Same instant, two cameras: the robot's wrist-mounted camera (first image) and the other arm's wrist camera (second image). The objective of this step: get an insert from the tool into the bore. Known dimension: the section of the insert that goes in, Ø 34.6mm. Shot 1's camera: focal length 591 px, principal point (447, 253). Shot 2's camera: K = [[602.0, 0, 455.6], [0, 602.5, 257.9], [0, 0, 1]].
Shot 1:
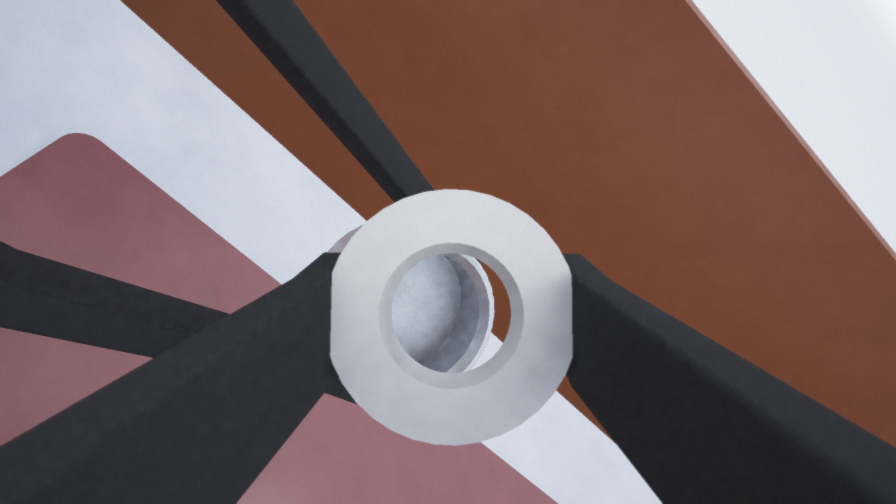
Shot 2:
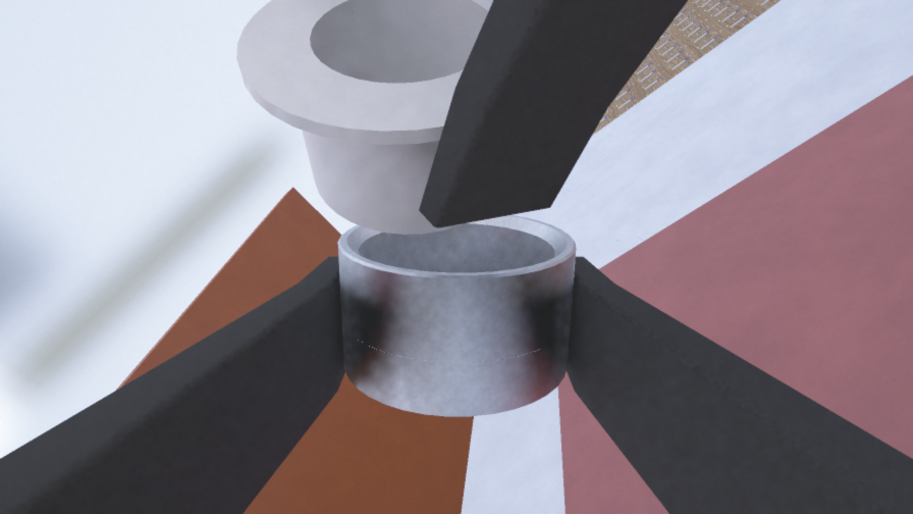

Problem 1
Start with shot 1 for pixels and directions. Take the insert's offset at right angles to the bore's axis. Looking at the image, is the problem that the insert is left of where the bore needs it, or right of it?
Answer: It's right of it.

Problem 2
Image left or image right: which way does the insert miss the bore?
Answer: Image right

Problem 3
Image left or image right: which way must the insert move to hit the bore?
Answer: Image left

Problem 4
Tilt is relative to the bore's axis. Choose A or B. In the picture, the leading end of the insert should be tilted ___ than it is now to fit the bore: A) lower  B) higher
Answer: B

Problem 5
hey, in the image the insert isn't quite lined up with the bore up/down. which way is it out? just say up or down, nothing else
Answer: up

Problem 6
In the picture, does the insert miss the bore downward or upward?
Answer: It misses upward in the picture.

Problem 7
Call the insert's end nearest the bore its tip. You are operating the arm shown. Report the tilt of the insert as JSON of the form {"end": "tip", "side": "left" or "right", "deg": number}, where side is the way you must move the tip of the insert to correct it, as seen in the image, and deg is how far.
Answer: {"end": "tip", "side": "left", "deg": 23}

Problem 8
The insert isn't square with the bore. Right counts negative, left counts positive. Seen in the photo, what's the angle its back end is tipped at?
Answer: 23°
